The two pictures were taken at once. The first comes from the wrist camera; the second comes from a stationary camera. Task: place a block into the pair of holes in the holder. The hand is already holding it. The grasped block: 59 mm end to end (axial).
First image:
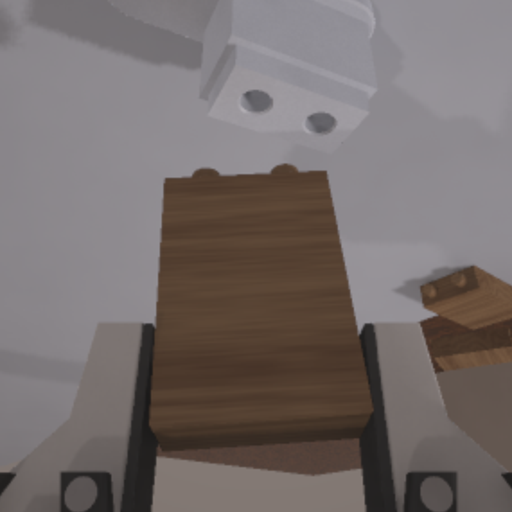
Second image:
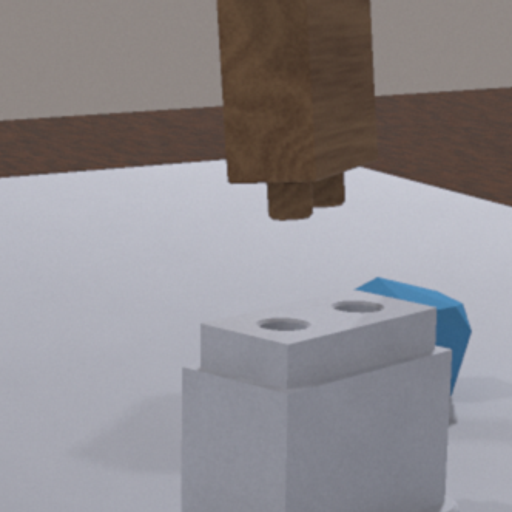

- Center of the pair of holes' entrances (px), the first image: (288, 114)
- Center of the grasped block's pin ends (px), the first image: (245, 173)
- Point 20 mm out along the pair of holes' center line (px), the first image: (290, 177)
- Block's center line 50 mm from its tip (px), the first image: (259, 382)
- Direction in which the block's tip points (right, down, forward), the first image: [-0.06, -0.78, 0.63]
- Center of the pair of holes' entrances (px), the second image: (321, 315)
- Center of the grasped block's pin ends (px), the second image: (308, 212)
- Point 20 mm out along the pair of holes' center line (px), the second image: (324, 191)
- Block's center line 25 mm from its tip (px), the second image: (299, 46)
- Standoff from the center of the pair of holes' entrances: 19 mm
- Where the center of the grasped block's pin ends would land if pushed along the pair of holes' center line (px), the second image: (305, 330)
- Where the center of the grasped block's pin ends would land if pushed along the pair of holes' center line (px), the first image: (246, 115)
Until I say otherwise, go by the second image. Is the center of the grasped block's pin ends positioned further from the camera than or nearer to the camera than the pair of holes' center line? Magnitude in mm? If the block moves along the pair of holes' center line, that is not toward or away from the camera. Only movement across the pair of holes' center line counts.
Nearer, 10 mm
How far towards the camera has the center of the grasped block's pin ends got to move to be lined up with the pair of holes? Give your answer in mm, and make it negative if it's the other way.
-10
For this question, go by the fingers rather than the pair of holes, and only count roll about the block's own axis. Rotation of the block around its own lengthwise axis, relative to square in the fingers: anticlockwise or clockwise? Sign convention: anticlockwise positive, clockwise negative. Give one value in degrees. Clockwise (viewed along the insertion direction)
0
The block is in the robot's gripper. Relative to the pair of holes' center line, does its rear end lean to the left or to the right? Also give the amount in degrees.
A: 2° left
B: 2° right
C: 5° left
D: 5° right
C
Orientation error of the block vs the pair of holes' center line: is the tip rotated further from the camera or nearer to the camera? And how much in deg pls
Nearer, 5°
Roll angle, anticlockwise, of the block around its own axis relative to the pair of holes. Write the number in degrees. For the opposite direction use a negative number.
25
